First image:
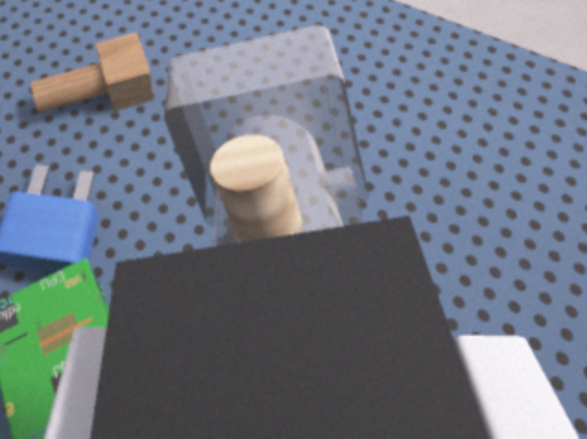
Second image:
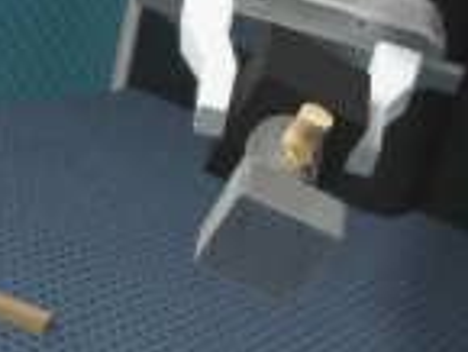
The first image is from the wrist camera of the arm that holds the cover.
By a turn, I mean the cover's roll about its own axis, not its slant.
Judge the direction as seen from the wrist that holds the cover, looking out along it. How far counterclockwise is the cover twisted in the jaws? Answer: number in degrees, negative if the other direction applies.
14.5
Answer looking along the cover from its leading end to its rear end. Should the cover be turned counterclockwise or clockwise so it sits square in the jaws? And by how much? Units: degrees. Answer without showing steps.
counterclockwise, 14.5 degrees
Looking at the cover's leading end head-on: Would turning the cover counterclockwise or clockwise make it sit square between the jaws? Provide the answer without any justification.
counterclockwise
